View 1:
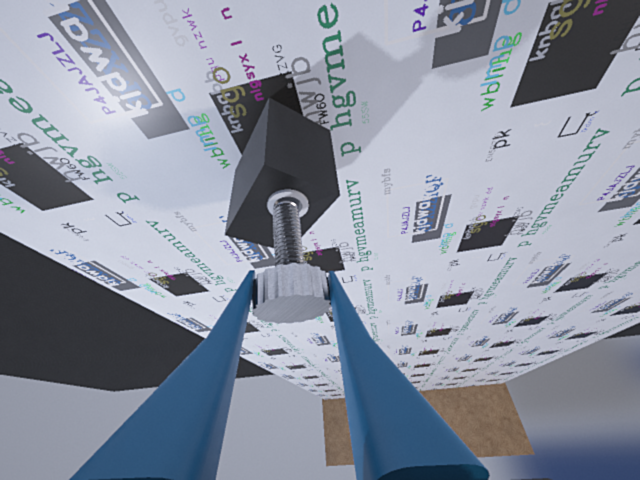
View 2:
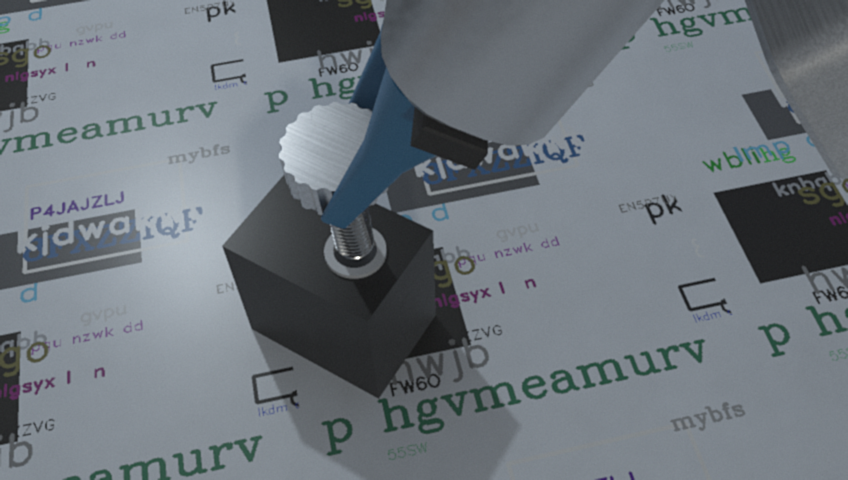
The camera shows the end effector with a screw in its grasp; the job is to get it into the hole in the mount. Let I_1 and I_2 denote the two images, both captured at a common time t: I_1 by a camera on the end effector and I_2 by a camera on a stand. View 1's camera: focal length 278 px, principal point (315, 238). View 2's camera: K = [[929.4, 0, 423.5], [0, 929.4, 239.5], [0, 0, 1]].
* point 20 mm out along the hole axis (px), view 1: (288, 241)
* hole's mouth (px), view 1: (288, 206)
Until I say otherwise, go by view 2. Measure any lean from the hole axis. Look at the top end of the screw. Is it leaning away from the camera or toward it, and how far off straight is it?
Toward the camera, 3 degrees
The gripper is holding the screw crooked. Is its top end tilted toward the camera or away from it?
toward
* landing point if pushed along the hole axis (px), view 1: (285, 206)
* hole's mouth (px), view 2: (355, 249)
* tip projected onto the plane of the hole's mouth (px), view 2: (355, 246)
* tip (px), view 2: (355, 243)
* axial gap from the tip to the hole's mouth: 1.7 mm
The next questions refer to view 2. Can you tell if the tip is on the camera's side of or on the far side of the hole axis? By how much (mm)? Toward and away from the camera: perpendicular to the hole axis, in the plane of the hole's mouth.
1.1 mm to the far side
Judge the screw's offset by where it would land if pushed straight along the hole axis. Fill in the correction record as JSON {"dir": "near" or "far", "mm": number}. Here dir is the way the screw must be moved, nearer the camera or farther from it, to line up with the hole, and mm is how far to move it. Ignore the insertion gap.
{"dir": "near", "mm": 1.1}
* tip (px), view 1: (285, 209)
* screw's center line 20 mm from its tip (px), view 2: (347, 206)
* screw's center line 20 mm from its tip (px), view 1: (288, 245)
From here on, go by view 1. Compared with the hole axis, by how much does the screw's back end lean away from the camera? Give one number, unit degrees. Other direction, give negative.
1
